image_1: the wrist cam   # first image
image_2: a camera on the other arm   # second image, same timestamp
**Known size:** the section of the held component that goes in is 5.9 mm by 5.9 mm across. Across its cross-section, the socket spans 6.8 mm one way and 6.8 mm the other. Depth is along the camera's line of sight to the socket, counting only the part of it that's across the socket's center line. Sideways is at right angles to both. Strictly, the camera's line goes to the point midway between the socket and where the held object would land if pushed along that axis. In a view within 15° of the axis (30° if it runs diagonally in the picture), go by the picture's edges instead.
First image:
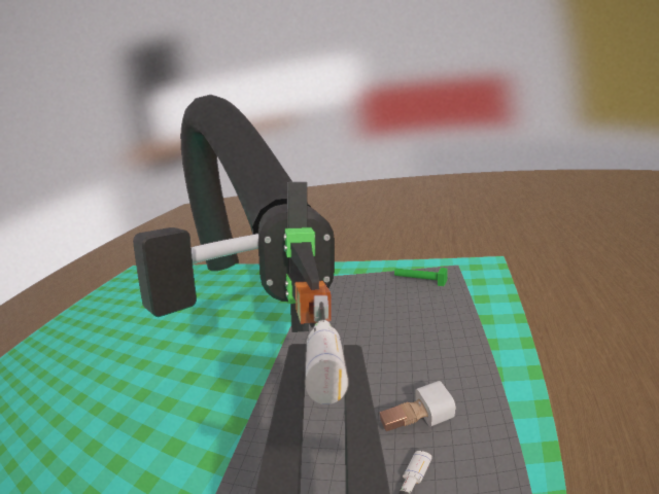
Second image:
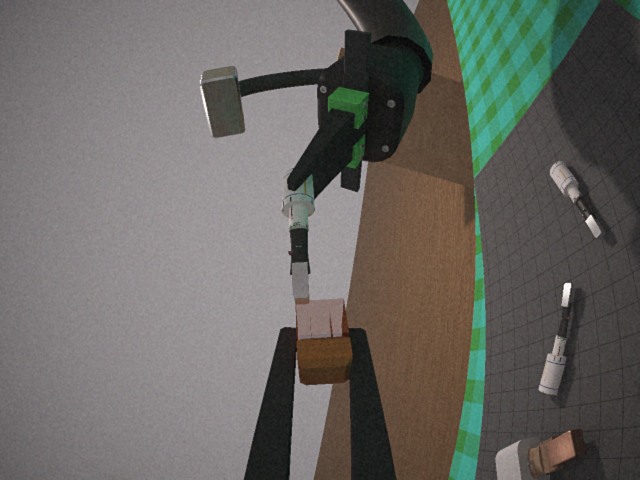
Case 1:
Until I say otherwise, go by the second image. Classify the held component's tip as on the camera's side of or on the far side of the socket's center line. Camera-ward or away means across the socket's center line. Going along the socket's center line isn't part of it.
Far side

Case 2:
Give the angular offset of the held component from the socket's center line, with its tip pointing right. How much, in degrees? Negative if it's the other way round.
-0.3

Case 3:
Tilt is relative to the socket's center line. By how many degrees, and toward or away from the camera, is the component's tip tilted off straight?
8.9 degrees, away from the camera.

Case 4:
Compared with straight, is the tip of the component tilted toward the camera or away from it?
The tip is tilted 8.9° away from the camera.

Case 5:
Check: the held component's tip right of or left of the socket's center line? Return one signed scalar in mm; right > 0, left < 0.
-6.2
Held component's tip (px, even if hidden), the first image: [320, 300]
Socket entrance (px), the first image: [315, 308]
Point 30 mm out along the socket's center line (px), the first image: [326, 331]
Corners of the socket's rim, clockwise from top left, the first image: [308, 302], [322, 301], [322, 313], [309, 314]
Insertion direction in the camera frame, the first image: [-0.20, -0.16, 0.97]
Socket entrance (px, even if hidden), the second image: [319, 314]
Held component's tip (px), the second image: [301, 301]
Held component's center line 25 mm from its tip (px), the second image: [299, 248]
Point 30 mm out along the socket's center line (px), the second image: [314, 255]
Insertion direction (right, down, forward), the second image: [0.07, 0.64, -0.76]
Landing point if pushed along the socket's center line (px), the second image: [302, 317]
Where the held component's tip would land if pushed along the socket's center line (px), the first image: [318, 296]

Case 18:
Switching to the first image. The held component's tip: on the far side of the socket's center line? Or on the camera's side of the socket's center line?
Camera's side
